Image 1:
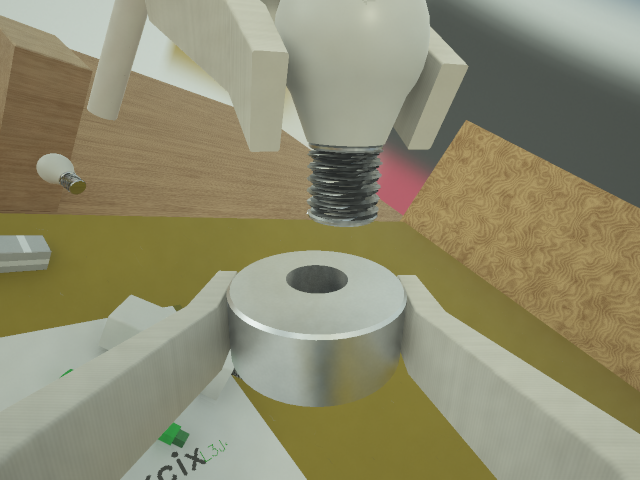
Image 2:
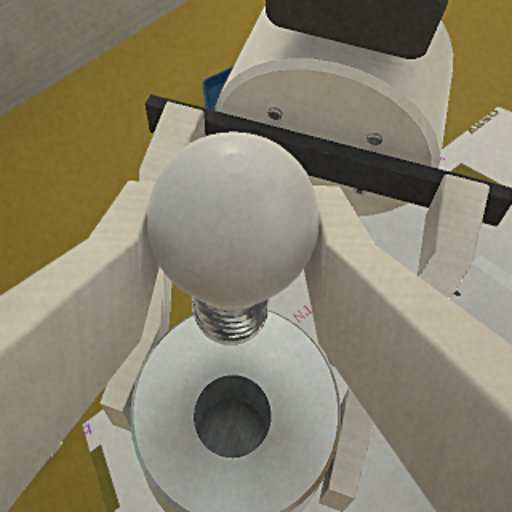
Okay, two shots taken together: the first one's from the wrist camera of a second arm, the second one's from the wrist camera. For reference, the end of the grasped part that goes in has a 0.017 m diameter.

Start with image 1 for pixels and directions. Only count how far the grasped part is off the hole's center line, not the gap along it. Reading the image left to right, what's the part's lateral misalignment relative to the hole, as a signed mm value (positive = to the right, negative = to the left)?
+6.0 mm
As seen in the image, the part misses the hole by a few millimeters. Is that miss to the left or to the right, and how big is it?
To the right, 6.0 mm
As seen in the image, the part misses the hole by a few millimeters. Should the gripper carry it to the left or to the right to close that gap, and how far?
To the left, 6.0 mm
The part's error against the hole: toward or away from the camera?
Toward
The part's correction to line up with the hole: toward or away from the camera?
Away
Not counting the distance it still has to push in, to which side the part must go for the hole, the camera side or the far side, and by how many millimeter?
To the far side, 13.5 mm.
